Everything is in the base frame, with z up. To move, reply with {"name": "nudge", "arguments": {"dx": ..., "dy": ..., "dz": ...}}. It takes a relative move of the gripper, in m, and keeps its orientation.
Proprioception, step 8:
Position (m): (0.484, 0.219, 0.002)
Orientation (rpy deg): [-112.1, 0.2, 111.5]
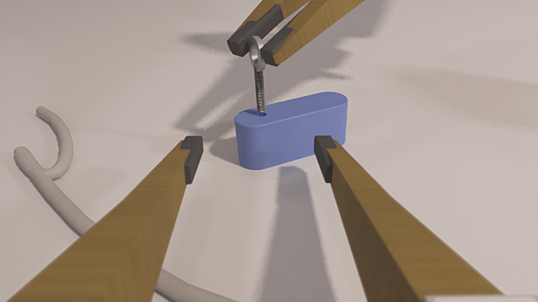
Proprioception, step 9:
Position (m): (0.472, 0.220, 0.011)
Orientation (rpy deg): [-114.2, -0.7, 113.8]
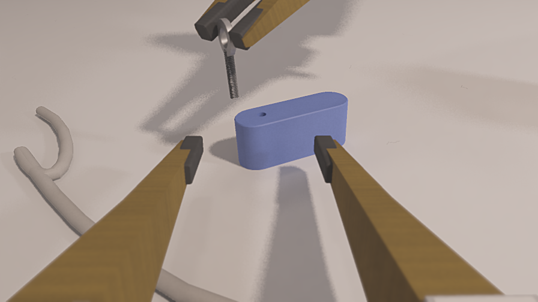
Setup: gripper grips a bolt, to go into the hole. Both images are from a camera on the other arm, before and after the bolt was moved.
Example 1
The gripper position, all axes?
(0.472, 0.220, 0.011)
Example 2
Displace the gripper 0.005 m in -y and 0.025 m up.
{"name": "nudge", "arguments": {"dx": 0.000, "dy": -0.005, "dz": 0.025}}
